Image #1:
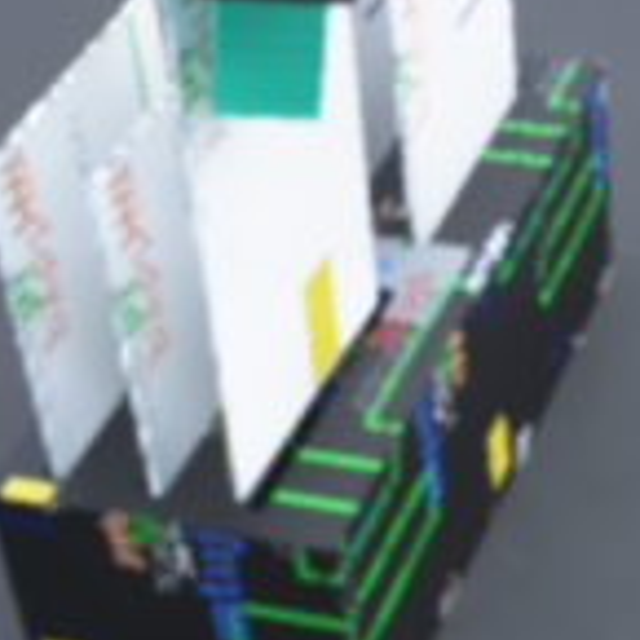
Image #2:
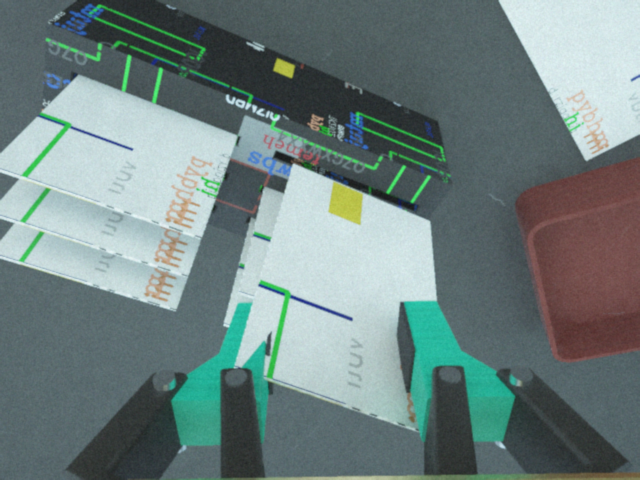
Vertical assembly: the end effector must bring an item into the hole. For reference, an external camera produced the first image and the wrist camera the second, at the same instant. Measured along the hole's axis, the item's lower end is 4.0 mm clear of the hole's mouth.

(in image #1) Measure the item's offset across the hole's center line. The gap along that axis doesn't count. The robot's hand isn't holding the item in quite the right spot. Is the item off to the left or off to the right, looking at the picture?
It's off to the left.
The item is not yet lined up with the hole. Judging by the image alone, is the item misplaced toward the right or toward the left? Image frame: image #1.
Toward the left
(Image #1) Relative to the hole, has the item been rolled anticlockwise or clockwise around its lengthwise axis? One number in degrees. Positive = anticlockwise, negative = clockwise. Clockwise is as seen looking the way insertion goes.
-0.2
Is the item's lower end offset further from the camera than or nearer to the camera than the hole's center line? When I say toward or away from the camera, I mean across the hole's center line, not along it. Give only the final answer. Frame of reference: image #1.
nearer
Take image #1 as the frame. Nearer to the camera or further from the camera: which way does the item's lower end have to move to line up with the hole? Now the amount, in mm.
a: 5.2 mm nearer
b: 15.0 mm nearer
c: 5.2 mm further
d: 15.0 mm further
c
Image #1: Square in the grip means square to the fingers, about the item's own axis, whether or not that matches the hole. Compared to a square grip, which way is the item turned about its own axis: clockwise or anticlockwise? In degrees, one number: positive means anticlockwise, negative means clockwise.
-22.9
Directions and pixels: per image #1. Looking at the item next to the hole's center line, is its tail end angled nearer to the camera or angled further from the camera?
further
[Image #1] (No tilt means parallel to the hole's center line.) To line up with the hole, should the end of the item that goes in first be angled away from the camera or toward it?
away
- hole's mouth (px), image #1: (323, 392)
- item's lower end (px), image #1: (310, 393)
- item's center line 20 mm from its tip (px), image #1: (296, 281)
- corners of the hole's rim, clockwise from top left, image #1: (376, 288), (394, 291), (263, 509), (243, 506)
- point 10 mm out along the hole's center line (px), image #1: (315, 340)
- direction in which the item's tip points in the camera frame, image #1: [0.03, 0.78, 0.62]
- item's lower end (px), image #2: (362, 193)
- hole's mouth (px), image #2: (348, 183)
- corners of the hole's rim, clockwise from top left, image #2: (276, 151), (419, 206), (414, 212), (273, 158)
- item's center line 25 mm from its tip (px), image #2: (359, 238)
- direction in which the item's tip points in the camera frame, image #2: [0.11, -0.64, 0.76]
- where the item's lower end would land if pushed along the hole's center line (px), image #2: (362, 187)
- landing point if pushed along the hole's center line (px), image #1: (313, 414)
